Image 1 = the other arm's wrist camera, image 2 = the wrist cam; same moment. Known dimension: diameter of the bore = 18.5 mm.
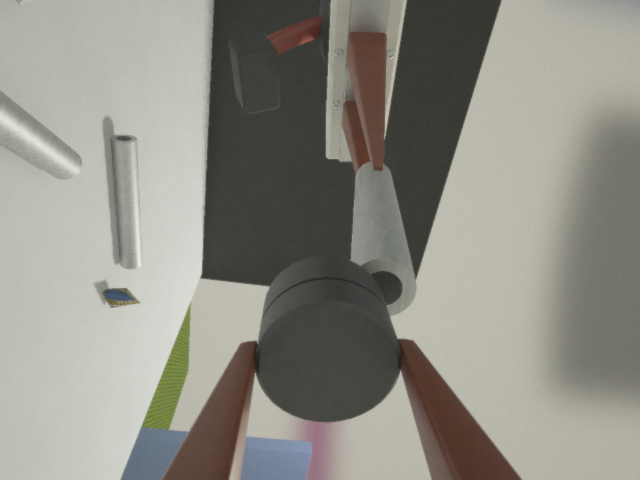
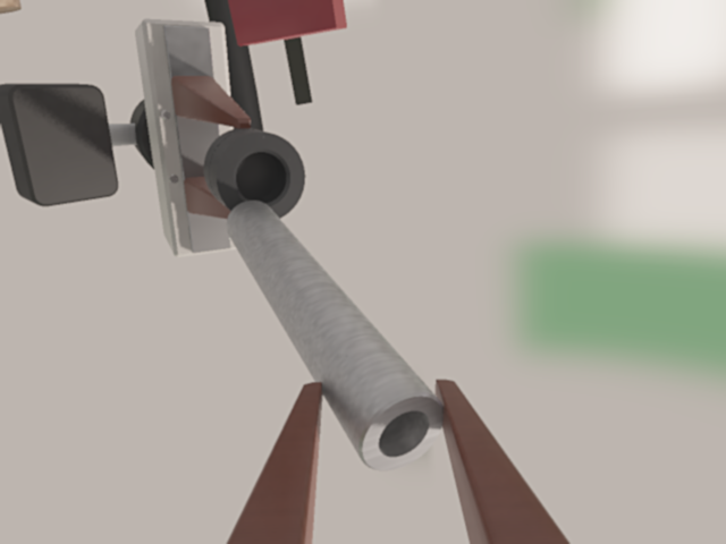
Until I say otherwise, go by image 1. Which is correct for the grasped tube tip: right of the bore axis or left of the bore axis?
right
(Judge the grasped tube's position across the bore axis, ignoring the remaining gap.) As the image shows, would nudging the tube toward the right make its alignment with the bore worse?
Yes
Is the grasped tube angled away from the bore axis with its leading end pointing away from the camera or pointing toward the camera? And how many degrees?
0°
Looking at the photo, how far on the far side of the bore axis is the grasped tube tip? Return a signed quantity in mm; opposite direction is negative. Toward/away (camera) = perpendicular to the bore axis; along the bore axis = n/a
-2.2
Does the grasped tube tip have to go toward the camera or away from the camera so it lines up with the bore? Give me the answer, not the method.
away
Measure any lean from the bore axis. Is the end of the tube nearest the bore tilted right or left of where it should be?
left
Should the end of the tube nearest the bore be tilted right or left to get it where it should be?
right
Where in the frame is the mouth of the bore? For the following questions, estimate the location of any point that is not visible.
(324, 310)
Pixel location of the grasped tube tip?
(382, 288)
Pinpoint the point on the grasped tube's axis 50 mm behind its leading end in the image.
(377, 222)
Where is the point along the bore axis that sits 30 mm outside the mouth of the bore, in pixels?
(320, 263)
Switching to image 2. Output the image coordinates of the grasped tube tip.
(251, 224)
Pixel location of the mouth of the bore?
(262, 178)
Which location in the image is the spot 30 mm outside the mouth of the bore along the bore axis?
(291, 193)
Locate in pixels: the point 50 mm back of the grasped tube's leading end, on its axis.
(296, 286)
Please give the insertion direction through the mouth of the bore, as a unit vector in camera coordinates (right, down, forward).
[-0.45, -0.30, 0.84]
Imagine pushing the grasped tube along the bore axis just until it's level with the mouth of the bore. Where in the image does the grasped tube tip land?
(250, 223)
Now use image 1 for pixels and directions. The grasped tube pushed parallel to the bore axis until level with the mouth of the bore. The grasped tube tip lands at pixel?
(383, 291)
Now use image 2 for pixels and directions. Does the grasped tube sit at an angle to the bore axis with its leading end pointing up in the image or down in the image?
up
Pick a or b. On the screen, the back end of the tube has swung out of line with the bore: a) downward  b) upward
a
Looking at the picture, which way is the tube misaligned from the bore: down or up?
Down
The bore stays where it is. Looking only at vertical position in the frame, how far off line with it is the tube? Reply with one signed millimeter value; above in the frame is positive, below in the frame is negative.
-15.6 mm
